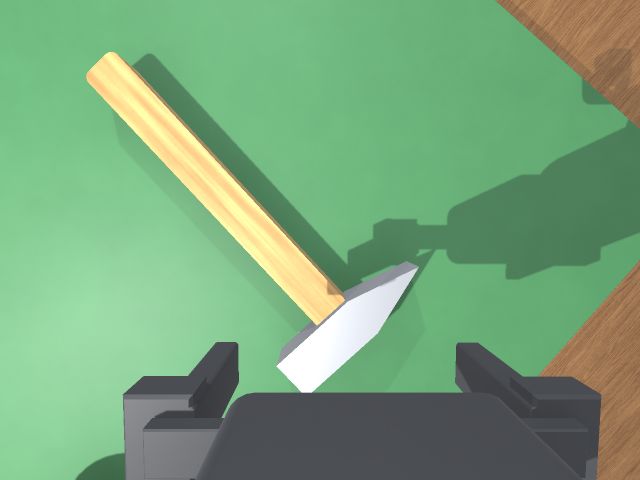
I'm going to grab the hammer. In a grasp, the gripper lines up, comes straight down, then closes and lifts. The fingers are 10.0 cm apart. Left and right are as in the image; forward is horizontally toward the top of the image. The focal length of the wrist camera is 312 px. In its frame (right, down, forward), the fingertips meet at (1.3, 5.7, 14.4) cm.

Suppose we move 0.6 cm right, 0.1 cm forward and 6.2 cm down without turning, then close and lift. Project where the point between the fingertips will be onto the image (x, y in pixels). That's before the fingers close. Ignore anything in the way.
(347, 319)

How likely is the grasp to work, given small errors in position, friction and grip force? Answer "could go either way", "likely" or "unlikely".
unlikely

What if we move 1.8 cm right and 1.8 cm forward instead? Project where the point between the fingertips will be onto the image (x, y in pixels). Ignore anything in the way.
(386, 324)

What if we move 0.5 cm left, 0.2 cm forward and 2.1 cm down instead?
(334, 341)

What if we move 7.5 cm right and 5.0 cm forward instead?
(513, 255)

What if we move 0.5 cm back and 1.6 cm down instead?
(344, 358)

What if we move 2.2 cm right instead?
(394, 363)

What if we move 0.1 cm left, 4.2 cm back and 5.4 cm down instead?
(337, 388)

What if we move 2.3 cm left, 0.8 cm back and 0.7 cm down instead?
(299, 373)
